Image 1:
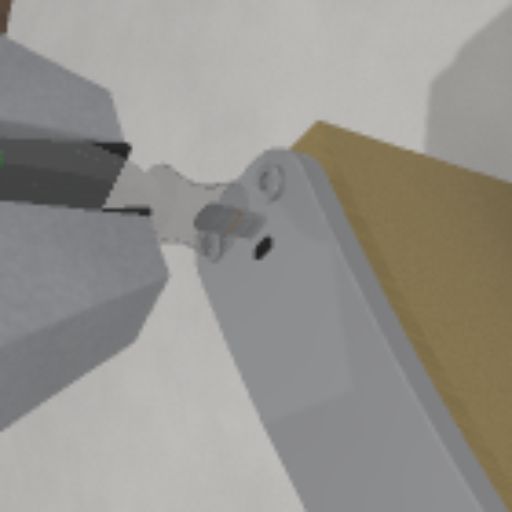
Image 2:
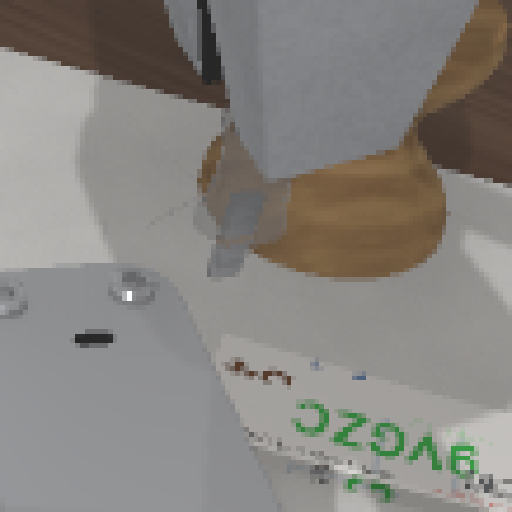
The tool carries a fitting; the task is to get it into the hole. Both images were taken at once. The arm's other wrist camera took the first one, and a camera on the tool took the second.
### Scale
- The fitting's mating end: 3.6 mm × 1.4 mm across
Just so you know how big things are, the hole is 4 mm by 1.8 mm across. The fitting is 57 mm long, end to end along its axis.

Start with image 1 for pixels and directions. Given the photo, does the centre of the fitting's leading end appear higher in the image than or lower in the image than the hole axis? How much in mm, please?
higher, 2.5 mm
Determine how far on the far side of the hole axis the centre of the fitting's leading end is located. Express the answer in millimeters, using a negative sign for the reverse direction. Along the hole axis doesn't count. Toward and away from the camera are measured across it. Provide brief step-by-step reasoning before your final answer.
Image 1: tip at (257, 226), hole at (263, 248)
Image 2: tip at (223, 273), hole at (94, 338)
Let g be the gap along the axis, d the offset away from image 1's camera, and s the offset downward in image 1
s ≈ -2.5 mm
In image 1 it looks 1.0 mm out along the axis: 0.71 g + 0.7 d + 0.01 s = 1.0
In image 2 it looks 11.4 mm across the axis (right is positive): -0.93 d - 0.37 s = 11.4
Solving: g = 12.5 mm, d = -11.3 mm
Final answer: -11.3
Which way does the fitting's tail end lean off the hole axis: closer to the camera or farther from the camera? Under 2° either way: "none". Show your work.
If it were straight, the fitting would be seen about 46° from end-on
It's seen about 42° from end-on
Its tail end leans 46 - 42 = 4° closer to the camera, so its tip points farther from the camera
Final answer: closer
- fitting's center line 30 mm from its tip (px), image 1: (59, 187)
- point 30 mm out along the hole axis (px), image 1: (86, 224)
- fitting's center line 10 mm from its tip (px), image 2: (249, 191)
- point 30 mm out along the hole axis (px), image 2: (126, 91)
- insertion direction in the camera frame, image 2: [-0.19, 0.85, 0.49]
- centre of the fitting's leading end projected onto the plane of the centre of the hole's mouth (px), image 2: (203, 364)
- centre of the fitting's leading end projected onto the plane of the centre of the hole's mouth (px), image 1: (324, 237)
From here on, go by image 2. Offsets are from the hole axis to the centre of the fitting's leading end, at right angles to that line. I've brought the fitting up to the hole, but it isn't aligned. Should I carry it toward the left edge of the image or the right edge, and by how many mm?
The left edge, 11.5 mm
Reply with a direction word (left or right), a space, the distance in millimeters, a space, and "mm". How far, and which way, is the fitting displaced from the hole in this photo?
right 11.5 mm
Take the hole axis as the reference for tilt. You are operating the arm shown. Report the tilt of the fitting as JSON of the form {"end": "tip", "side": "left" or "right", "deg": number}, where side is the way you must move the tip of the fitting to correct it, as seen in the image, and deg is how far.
{"end": "tip", "side": "right", "deg": 5}
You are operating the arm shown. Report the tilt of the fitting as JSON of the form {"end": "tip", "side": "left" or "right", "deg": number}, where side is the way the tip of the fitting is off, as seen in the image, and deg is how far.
{"end": "tip", "side": "left", "deg": 5}
